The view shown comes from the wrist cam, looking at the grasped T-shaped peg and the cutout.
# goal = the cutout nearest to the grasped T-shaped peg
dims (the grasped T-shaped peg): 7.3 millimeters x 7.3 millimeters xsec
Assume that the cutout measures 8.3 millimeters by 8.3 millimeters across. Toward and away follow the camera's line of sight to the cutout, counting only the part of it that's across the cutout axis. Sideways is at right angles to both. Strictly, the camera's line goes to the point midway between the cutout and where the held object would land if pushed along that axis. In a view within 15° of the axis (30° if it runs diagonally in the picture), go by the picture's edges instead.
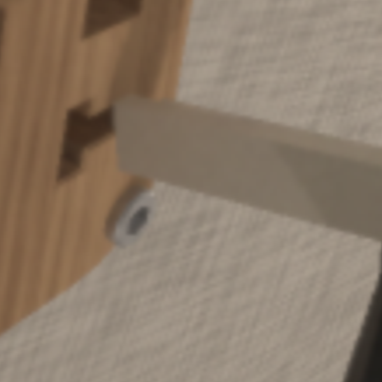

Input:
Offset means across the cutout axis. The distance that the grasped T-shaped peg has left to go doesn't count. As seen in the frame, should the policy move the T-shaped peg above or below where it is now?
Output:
Below
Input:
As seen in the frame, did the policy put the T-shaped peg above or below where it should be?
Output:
Above
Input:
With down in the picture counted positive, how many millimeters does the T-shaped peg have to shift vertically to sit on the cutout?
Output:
3 mm
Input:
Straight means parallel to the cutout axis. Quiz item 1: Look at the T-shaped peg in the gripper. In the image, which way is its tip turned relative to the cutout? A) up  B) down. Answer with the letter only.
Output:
B
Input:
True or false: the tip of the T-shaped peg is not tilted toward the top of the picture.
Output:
True
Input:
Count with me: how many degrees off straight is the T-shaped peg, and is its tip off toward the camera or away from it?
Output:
11 degrees, away from the camera.
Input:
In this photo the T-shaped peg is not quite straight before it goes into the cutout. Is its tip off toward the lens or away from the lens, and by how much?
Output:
Away from the lens, 11°
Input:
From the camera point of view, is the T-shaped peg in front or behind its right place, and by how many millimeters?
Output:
Behind, 3 mm
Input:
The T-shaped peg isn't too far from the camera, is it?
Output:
Yes, it is.
